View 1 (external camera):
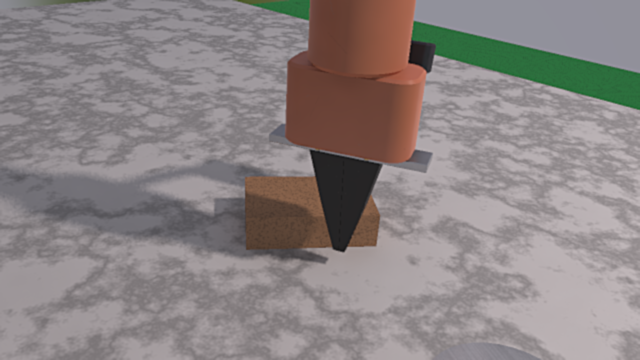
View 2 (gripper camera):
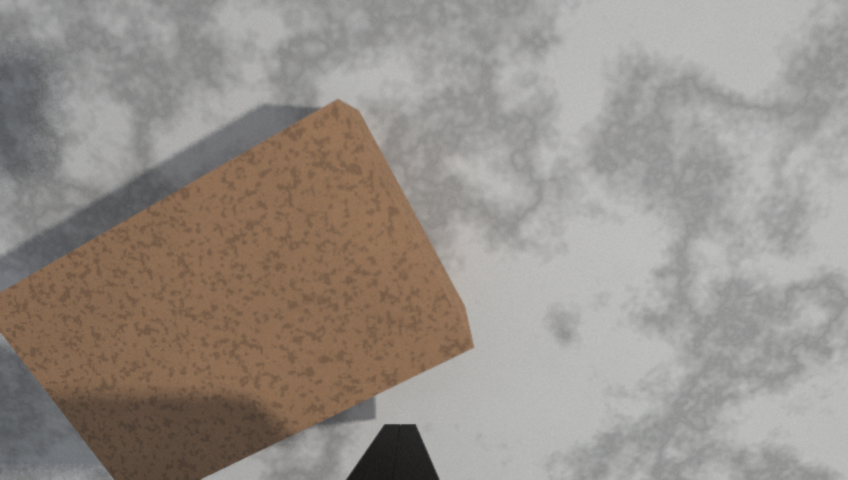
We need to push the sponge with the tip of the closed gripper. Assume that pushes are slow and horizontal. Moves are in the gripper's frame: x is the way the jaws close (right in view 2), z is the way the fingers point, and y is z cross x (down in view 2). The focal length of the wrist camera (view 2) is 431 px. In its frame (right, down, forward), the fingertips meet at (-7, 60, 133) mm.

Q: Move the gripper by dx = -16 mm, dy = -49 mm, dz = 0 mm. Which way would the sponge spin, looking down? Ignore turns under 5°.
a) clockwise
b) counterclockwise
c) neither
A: b
